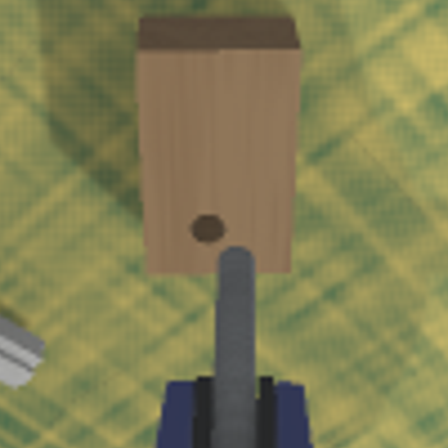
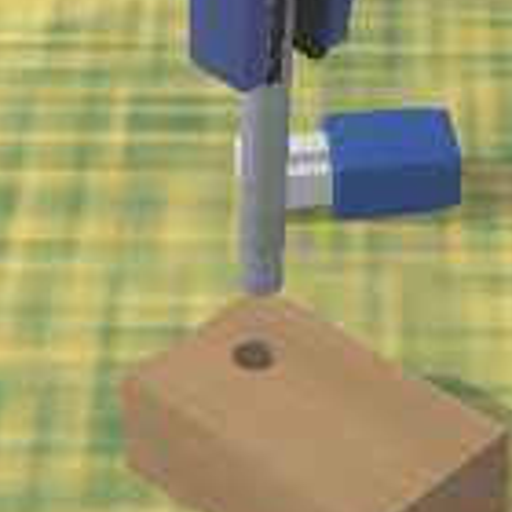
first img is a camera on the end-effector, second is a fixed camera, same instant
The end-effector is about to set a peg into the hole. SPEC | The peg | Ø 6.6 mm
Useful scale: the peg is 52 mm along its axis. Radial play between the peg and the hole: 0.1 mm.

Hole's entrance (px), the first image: [208, 229]
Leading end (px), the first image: [236, 261]
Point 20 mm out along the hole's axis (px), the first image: [211, 288]
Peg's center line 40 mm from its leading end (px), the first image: [234, 413]
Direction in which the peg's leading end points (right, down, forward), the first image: [-0.02, -0.67, 0.74]
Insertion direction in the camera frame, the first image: [-0.07, -0.68, 0.73]
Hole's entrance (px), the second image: [255, 355]
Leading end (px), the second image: [259, 282]
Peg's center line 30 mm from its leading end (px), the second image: [266, 105]
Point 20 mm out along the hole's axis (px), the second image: [252, 248]
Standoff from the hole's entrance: 20 mm
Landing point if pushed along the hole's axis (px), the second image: [262, 387]
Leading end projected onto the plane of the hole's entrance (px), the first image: [231, 203]
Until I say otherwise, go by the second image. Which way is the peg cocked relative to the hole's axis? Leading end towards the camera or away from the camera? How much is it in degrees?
Towards, 2°
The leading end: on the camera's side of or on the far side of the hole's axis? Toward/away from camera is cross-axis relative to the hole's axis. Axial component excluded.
Camera's side
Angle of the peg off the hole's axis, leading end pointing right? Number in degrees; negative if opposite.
-3
